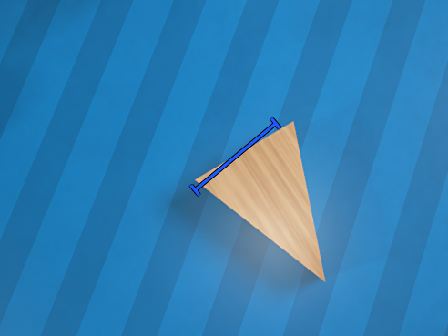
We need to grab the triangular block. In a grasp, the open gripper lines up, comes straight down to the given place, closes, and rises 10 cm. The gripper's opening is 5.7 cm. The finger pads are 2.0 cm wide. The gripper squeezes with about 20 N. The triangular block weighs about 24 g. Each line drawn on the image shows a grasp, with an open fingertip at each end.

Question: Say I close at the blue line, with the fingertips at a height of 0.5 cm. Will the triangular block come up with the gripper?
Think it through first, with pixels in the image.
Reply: Open fingertips: (195, 190) and (275, 123)
Way in: a finger hits the triangular block at (287, 128).
Answer: No
